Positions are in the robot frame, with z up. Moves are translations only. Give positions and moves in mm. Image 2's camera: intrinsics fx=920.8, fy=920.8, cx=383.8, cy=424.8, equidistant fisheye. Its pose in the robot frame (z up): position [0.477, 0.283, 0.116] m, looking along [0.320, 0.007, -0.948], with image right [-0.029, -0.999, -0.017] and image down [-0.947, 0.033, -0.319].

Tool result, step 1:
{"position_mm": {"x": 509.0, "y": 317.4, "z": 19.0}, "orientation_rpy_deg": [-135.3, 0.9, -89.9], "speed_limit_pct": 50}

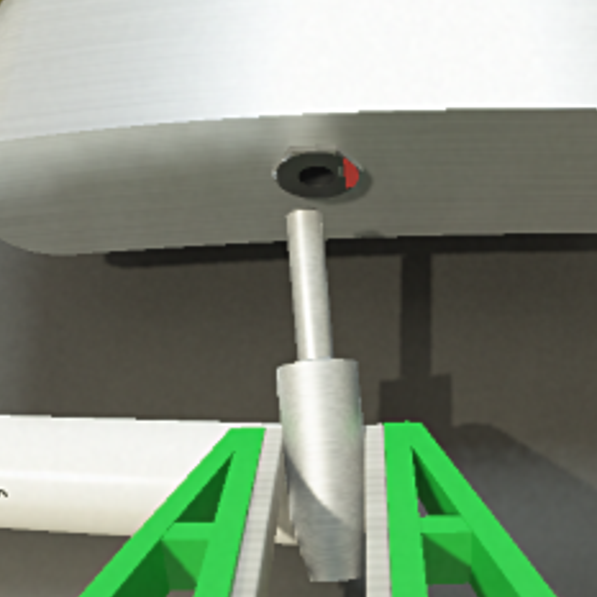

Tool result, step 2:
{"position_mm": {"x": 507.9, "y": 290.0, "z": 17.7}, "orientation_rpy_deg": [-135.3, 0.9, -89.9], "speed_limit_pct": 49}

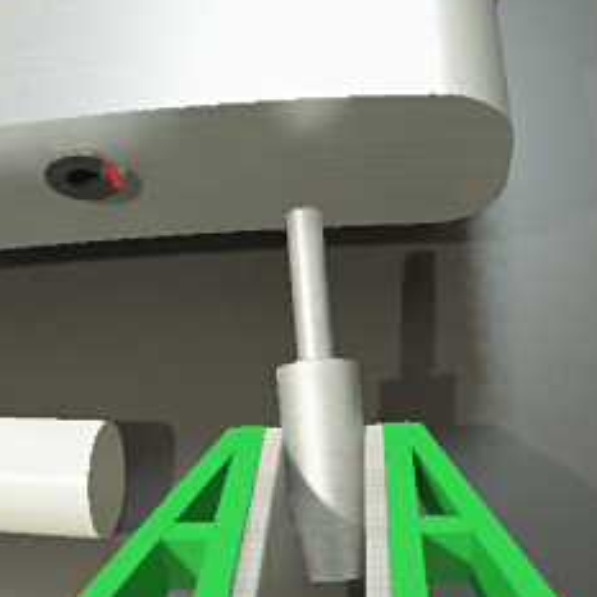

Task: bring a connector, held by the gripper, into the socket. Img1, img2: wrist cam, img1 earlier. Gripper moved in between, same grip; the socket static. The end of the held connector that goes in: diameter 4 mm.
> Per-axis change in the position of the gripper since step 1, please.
{"x": -1.1, "y": -27.4, "z": -1.3}

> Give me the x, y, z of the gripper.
{"x": 507.9, "y": 290.0, "z": 17.7}
